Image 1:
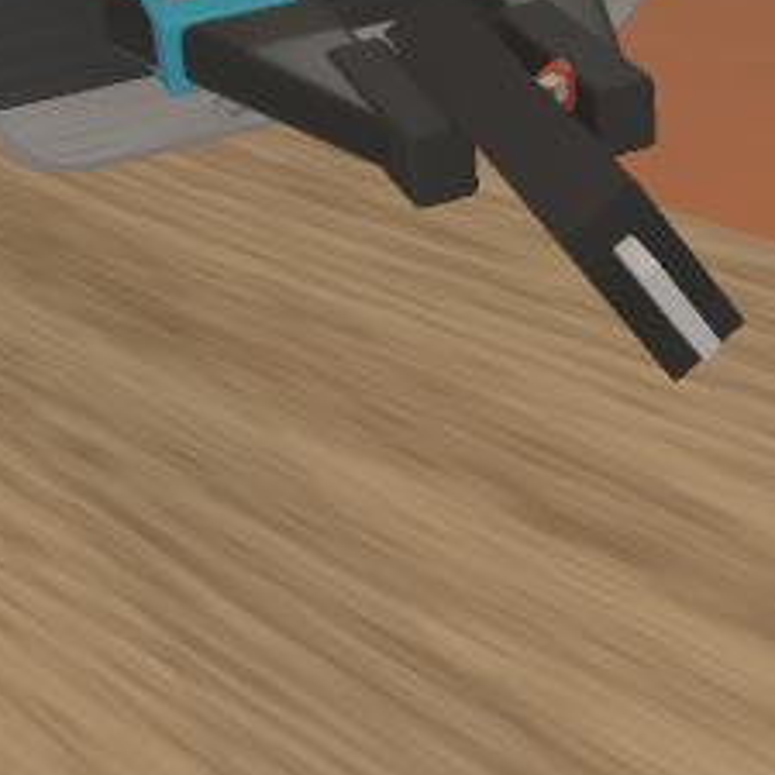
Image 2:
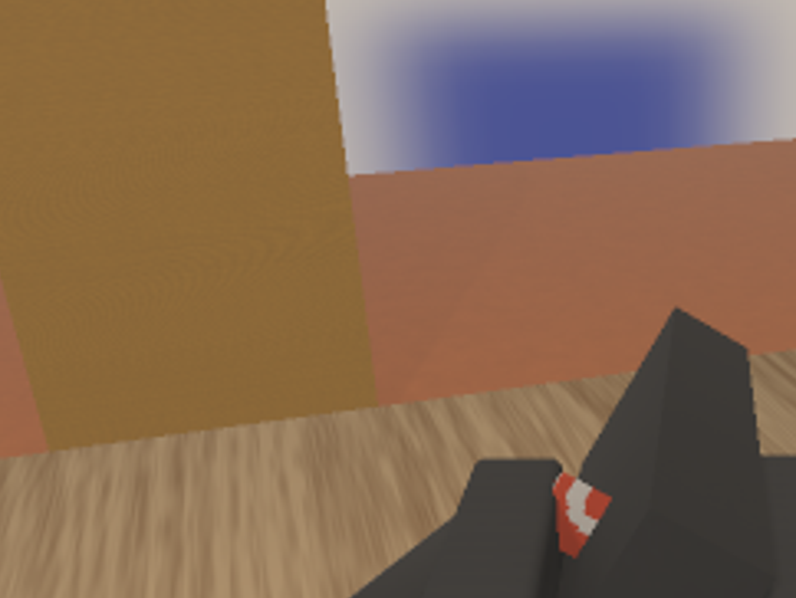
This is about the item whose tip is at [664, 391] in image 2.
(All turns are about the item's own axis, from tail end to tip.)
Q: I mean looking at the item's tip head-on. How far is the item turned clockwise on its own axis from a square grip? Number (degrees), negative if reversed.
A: -30.4
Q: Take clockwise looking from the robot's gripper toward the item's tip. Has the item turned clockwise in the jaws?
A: yes
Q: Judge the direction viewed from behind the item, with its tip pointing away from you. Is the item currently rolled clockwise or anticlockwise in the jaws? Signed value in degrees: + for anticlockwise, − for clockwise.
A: -30.4
